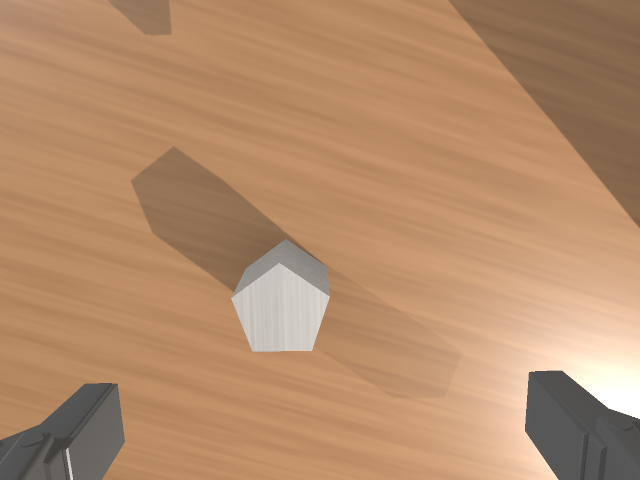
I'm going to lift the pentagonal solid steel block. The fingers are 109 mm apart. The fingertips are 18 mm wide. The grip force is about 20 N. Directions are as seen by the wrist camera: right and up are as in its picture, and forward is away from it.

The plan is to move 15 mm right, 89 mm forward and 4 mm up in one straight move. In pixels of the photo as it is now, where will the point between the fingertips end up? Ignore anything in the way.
(355, 332)

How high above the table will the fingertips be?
23 mm

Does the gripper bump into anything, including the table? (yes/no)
no

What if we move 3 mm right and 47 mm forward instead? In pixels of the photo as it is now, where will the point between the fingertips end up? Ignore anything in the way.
(330, 362)

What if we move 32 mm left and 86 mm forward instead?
(250, 342)

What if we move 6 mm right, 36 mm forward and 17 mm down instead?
(339, 420)

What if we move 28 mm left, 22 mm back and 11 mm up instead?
(202, 389)

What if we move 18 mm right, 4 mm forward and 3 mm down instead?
(390, 414)

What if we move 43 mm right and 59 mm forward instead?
(433, 356)

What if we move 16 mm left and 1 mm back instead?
(263, 407)
